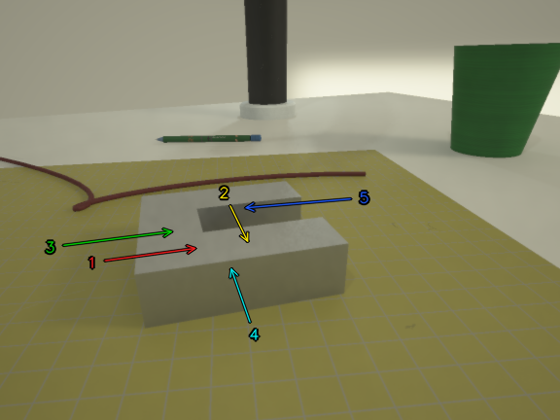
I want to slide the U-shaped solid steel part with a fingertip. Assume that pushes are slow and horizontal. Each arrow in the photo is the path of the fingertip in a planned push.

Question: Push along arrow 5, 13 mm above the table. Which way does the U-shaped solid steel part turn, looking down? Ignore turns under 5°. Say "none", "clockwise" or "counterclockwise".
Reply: counterclockwise
